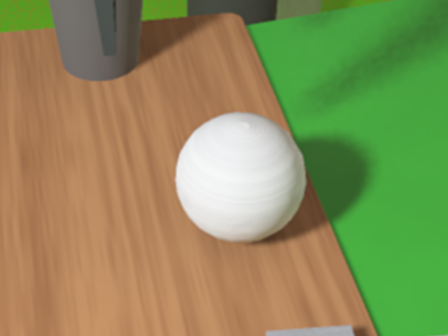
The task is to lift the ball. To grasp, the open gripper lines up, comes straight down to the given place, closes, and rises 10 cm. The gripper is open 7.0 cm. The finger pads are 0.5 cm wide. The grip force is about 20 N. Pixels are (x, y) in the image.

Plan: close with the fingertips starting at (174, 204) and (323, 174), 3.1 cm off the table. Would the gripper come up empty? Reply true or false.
false
